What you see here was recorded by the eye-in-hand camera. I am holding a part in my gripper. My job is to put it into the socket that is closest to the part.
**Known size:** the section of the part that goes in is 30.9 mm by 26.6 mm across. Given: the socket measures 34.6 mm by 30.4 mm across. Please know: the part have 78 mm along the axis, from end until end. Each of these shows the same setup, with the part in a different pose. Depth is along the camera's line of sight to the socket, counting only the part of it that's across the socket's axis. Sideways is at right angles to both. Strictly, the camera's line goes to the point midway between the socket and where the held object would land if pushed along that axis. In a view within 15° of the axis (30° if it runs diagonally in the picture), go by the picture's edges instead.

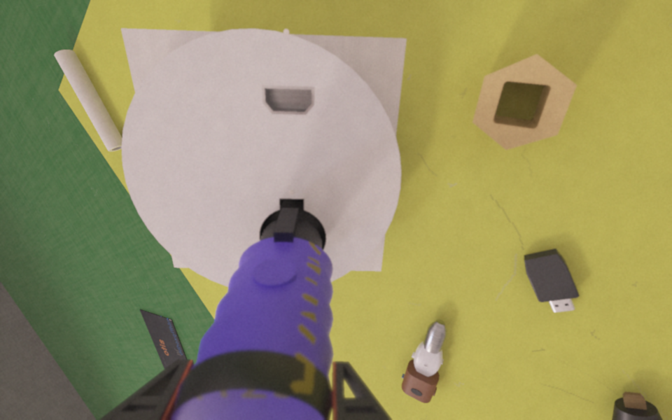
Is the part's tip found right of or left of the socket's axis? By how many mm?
0.0 mm
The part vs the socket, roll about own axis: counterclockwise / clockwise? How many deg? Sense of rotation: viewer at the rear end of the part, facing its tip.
0°
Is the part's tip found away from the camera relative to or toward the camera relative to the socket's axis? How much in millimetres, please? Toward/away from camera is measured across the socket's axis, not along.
0.0 mm
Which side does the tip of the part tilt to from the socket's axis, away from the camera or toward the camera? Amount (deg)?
0°
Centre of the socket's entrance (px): (292, 238)
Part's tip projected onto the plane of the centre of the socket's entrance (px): (292, 238)
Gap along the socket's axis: 4.3 mm

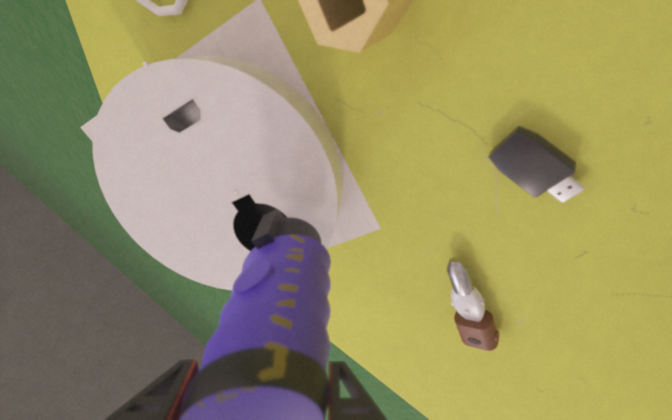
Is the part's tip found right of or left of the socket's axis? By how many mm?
Right, 13.8 mm
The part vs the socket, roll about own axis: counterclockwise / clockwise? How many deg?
Clockwise, 1°
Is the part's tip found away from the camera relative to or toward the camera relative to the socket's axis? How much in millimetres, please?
Toward, 9.1 mm
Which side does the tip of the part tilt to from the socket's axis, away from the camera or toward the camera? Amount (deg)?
Away, 8°
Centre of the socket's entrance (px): (263, 231)
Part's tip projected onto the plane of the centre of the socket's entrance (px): (297, 231)
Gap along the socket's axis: 9.8 mm

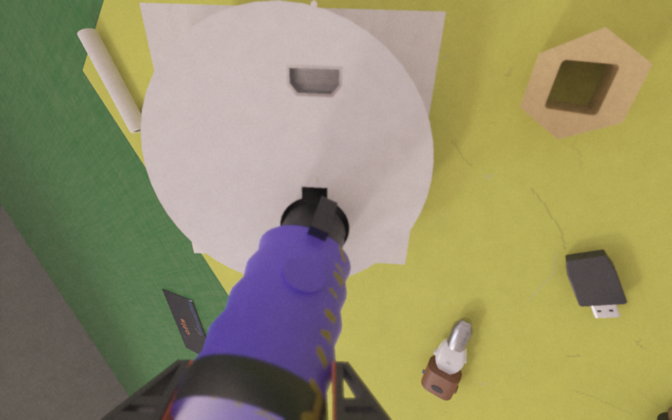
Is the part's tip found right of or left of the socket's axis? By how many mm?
Right, 0.2 mm
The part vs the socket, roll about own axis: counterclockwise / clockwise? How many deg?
Clockwise, 22°
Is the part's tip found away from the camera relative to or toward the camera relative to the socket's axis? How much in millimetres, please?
Toward, 0.5 mm
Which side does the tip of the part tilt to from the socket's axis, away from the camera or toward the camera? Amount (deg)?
Toward, 5°
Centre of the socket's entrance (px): (314, 228)
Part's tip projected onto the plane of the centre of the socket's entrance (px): (315, 227)
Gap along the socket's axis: 1.6 mm

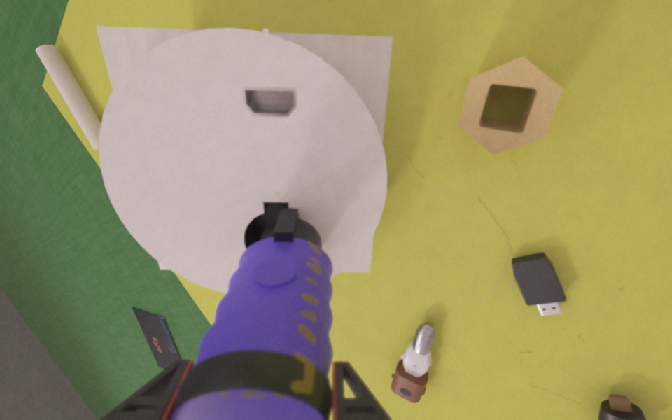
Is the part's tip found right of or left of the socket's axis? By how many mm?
Right, 5.9 mm
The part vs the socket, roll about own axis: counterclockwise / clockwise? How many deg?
0°
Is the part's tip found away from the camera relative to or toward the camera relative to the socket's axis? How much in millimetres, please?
Toward, 1.9 mm
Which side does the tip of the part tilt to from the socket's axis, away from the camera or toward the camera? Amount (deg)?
Away, 1°
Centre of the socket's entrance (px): (278, 241)
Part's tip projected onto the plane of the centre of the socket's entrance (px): (292, 241)
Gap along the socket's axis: 1.7 mm
